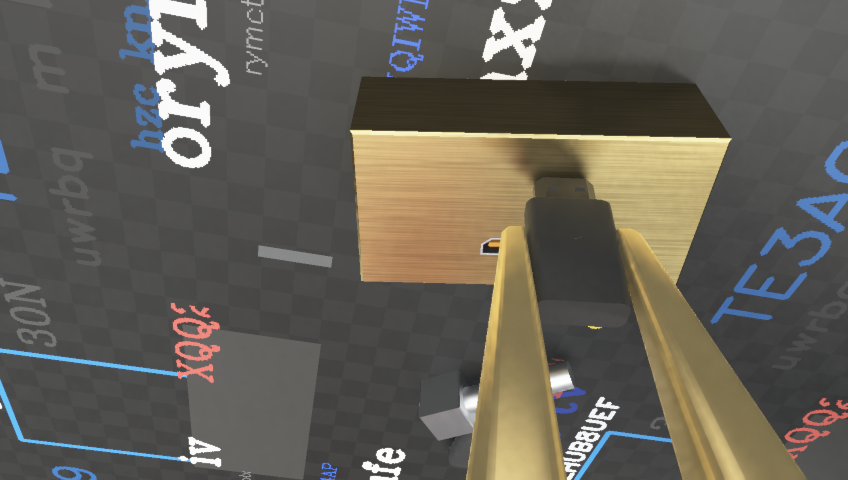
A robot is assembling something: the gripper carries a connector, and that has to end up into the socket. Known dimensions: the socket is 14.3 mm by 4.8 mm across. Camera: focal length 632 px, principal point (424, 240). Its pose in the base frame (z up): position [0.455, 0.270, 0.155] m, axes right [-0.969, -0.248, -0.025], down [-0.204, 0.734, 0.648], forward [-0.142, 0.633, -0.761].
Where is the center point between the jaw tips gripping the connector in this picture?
(569, 233)

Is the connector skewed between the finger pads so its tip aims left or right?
Right

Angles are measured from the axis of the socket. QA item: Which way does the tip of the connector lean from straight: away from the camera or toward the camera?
The tip leans 4° toward the camera.

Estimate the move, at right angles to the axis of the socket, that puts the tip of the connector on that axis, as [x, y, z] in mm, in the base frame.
[4.9, 23.6, 0.0]

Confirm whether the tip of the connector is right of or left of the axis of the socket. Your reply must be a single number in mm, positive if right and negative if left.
15.5

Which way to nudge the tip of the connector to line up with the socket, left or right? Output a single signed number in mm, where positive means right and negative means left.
-15.5

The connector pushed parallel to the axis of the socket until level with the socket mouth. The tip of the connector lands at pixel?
(561, 179)

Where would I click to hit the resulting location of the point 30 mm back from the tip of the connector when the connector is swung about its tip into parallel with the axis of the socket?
(584, 270)

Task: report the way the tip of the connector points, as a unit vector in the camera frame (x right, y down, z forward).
[0.07, -0.70, 0.71]

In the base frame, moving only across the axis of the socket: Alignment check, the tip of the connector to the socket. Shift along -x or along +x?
+x

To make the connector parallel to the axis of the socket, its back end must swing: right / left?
Right

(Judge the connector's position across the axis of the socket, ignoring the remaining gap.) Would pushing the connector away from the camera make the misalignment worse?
No

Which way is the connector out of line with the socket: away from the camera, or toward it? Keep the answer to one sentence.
It is out of line toward the camera.

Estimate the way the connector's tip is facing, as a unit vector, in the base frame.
[-0.02, -0.08, -1.00]

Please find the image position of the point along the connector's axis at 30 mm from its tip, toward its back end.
(576, 278)

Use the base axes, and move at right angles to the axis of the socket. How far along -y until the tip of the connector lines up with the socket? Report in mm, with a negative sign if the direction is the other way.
-23.6

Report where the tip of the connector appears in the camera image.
(563, 184)

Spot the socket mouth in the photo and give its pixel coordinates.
(510, 246)
